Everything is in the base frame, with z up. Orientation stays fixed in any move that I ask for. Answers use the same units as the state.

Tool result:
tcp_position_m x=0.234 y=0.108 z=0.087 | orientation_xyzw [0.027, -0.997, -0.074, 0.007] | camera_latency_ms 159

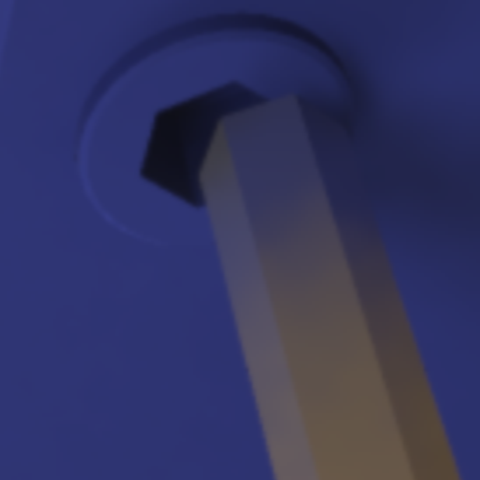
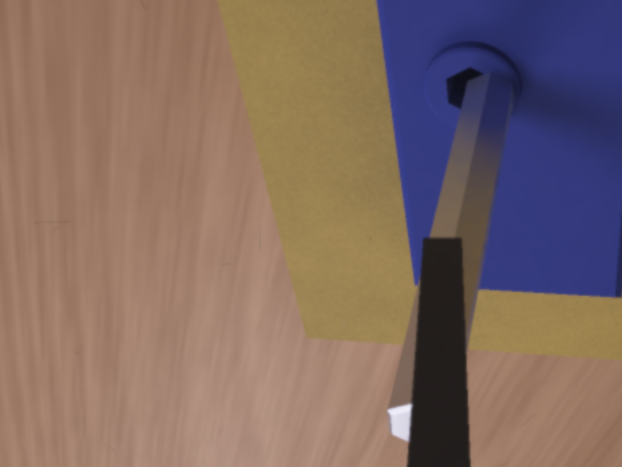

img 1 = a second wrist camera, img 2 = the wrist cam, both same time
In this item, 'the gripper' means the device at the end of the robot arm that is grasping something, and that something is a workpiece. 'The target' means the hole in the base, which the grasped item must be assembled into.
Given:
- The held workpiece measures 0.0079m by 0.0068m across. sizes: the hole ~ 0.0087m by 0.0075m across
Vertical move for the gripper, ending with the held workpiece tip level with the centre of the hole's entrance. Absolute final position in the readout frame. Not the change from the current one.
x=0.234 y=0.108 z=0.087
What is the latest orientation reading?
[0.027, -0.997, -0.074, 0.007]
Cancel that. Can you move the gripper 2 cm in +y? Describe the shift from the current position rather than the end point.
x=0.000 y=0.020 z=0.000
